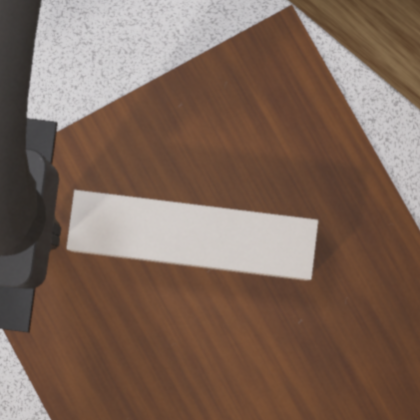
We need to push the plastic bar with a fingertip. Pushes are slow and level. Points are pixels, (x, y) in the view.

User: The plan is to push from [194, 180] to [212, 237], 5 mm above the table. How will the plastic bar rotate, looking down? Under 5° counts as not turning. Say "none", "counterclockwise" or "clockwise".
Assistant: clockwise
